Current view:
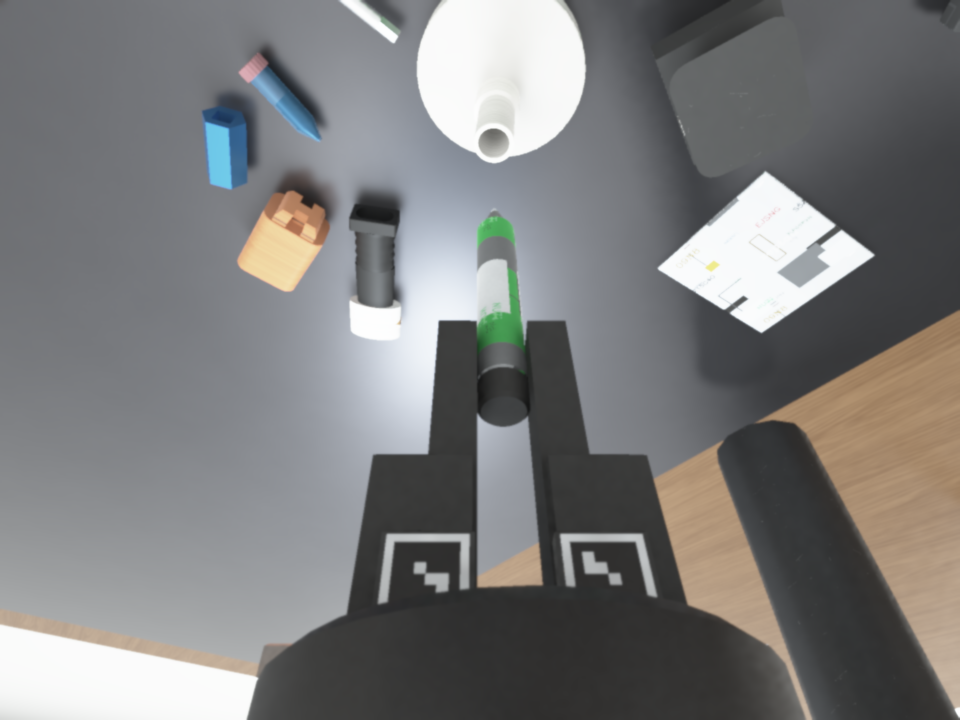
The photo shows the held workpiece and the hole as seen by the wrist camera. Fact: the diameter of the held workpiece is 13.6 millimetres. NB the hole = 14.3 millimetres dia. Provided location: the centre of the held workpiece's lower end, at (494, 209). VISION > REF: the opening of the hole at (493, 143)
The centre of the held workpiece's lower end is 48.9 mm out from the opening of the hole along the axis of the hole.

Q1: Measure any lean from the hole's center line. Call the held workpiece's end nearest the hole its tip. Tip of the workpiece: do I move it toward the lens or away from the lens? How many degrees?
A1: Toward the lens, 4°
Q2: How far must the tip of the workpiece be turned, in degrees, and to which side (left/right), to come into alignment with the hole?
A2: 4 degrees, right
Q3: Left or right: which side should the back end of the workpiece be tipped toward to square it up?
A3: Left
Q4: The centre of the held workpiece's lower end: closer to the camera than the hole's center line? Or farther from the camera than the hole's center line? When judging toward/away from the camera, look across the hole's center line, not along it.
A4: Farther
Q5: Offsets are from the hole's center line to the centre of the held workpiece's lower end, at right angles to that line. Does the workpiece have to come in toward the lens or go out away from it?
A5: in
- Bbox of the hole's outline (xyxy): [477, 127, 509, 158]
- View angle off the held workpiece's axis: 28°
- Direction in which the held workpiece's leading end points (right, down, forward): [0.00, -0.68, 0.73]
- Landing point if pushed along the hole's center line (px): (499, 148)
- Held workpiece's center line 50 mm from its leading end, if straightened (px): (487, 294)
